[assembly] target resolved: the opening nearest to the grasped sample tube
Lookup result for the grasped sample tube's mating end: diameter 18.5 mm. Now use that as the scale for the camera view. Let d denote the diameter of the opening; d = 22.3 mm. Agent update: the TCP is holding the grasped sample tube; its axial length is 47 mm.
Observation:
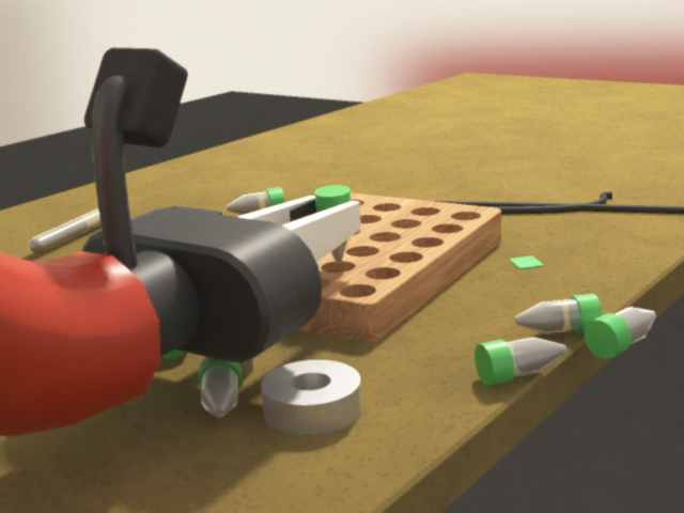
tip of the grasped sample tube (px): [338, 261]
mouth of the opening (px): [338, 266]
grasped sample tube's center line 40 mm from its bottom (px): [333, 202]
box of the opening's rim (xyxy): [320, 260, 355, 272]
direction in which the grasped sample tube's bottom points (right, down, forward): [0.08, 0.93, 0.35]
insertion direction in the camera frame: [0.05, 0.95, 0.32]
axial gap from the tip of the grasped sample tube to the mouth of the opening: 3 mm
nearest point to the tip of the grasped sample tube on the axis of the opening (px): [337, 262]
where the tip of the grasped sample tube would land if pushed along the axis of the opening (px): [339, 266]
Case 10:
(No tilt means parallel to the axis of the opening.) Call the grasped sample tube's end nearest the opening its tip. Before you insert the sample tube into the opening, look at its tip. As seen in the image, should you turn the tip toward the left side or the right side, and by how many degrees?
The left side, 2 degrees
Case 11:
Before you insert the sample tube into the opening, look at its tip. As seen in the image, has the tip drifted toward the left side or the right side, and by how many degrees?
The right side, 2 degrees
